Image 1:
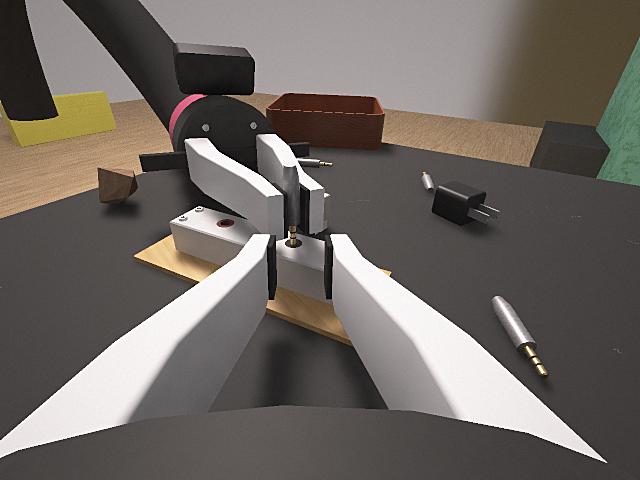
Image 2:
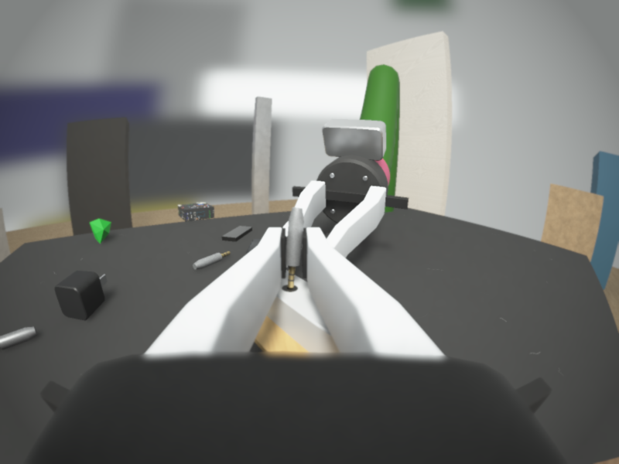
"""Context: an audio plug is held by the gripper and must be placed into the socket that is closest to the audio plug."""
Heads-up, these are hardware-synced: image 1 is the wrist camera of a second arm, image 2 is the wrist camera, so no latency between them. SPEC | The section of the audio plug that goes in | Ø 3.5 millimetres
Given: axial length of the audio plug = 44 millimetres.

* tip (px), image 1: (293, 243)
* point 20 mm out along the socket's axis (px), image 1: (293, 209)
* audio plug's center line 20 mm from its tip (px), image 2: (293, 253)
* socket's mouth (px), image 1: (293, 243)
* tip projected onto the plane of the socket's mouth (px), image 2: (290, 287)
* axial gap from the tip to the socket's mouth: 0.3 mm
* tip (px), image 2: (290, 287)
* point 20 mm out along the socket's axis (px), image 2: (290, 254)
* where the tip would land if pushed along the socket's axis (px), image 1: (293, 244)
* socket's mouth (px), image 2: (289, 288)

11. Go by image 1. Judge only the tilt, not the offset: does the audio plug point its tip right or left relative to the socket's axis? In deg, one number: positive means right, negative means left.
+1

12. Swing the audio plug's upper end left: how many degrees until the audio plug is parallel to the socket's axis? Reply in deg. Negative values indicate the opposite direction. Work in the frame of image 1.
-1

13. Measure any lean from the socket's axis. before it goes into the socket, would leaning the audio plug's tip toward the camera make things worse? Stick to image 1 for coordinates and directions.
no

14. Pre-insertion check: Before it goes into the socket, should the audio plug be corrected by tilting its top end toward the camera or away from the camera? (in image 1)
Its top end should be tilted 5° away from the camera.
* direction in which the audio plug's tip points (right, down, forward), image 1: [-0.01, 0.79, 0.61]
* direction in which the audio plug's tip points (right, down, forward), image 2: [-0.10, 0.98, 0.18]
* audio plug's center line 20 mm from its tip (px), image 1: (292, 211)
